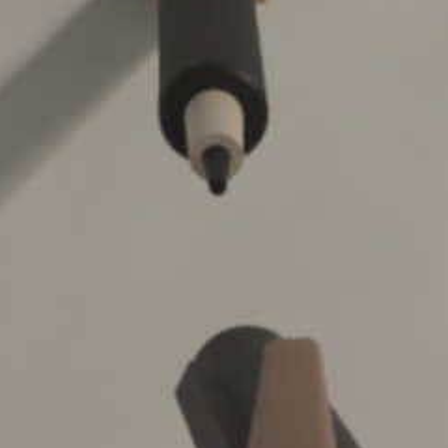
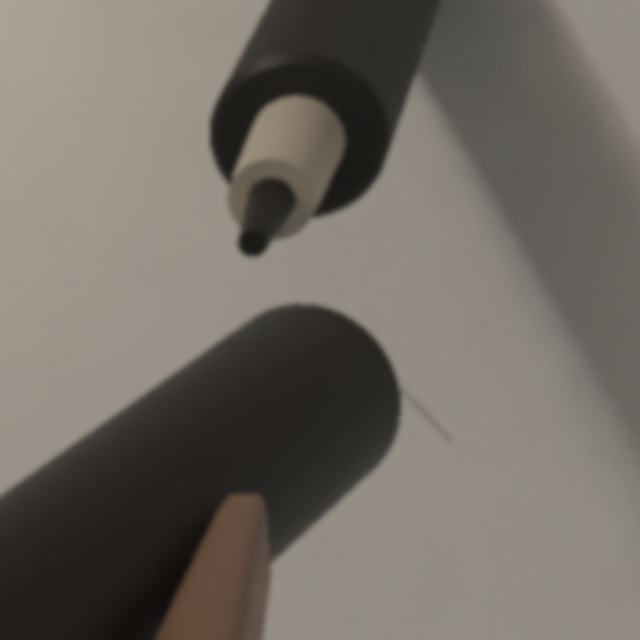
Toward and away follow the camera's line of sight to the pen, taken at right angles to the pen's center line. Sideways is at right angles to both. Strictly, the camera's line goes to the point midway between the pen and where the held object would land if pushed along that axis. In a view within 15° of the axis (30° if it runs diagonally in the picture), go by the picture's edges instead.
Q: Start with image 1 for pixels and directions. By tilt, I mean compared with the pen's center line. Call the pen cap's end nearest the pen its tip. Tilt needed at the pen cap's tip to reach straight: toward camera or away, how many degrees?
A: Toward, 14.3°

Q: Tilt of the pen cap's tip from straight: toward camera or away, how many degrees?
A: Away, 14.3°

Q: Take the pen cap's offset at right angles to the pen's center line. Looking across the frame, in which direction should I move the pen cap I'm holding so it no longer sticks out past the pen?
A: To the left.

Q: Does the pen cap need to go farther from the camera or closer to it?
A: Closer to the camera, by 7.4 mm.

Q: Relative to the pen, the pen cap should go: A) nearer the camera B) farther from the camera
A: A

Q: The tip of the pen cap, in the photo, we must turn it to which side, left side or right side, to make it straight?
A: right

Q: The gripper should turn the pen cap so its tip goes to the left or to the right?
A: So the tip goes to the right.
